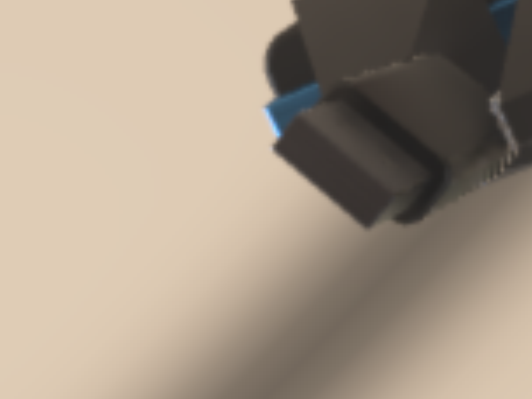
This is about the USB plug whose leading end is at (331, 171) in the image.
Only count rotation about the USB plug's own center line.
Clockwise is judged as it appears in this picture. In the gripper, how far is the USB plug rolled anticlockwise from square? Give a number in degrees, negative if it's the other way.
29
